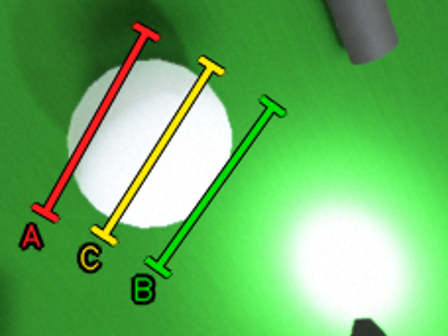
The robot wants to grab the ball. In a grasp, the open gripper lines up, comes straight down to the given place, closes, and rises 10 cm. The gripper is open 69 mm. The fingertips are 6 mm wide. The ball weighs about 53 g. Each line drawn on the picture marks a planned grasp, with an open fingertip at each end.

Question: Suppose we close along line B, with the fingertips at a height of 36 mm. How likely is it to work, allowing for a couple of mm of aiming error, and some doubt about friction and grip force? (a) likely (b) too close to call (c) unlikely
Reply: c
